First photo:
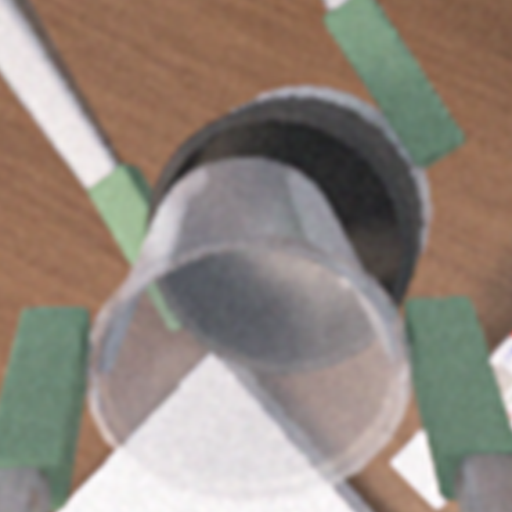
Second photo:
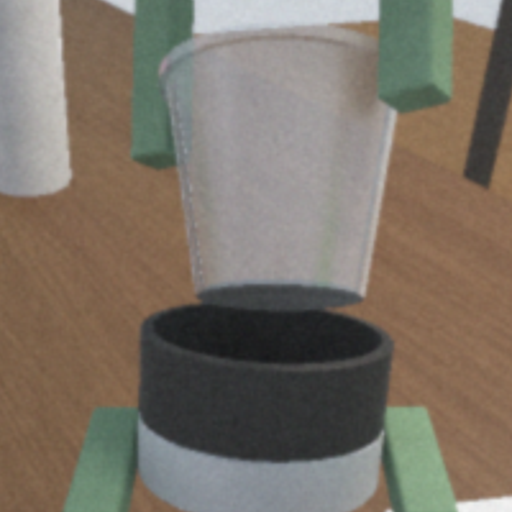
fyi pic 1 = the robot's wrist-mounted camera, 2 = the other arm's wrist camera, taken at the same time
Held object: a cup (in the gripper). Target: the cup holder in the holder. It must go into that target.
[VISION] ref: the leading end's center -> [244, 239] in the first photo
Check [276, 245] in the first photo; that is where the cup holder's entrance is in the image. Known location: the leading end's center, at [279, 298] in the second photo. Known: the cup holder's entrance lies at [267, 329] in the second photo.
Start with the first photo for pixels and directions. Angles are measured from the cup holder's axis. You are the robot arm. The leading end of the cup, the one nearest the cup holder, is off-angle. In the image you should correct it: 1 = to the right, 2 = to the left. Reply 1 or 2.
1
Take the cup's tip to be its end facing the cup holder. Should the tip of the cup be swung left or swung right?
It should be swung right.
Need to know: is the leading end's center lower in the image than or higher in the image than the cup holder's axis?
higher
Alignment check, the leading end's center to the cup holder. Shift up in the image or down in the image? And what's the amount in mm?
down, 2.3 mm
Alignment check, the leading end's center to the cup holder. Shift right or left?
right
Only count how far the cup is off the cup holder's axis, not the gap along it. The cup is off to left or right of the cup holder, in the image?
Left
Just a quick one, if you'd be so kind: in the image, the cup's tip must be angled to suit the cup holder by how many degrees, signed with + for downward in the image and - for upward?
+16°
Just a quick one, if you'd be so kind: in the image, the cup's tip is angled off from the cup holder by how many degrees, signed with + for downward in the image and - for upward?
-16°
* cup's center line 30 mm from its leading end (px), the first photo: [248, 347]
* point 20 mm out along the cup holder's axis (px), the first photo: [247, 276]
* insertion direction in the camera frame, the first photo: [0.23, -0.27, 0.93]
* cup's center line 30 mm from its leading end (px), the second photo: [282, 129]
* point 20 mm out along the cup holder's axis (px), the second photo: [274, 218]
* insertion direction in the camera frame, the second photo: [-0.06, 0.94, 0.35]
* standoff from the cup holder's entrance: 6.8 mm
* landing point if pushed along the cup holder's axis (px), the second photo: [276, 336]
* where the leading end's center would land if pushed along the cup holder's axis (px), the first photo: [254, 230]
